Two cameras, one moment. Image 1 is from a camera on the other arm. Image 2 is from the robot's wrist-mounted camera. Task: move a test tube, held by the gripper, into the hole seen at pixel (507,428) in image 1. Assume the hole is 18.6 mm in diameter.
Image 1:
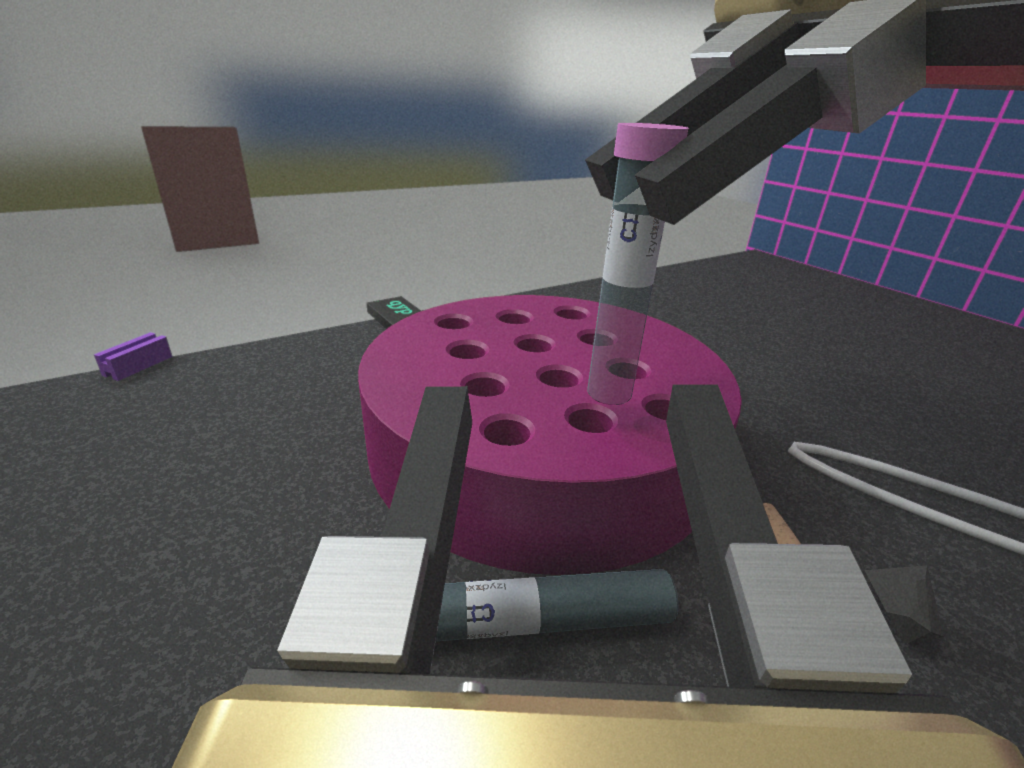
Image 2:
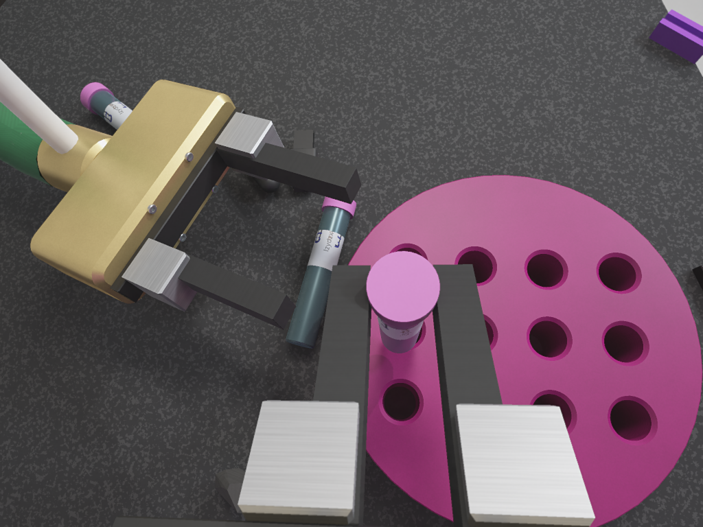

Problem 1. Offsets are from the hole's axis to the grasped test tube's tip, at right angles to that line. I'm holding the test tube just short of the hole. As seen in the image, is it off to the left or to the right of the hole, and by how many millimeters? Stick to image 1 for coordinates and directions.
To the right, 39.0 mm
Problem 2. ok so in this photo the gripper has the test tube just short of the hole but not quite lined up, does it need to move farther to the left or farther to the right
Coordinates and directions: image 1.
farther to the left
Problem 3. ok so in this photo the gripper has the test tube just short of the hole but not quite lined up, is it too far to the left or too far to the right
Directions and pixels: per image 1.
too far to the right
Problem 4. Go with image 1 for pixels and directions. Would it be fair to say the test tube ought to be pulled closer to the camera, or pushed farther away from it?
pulled
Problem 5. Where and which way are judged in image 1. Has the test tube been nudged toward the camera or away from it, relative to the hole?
Away from it
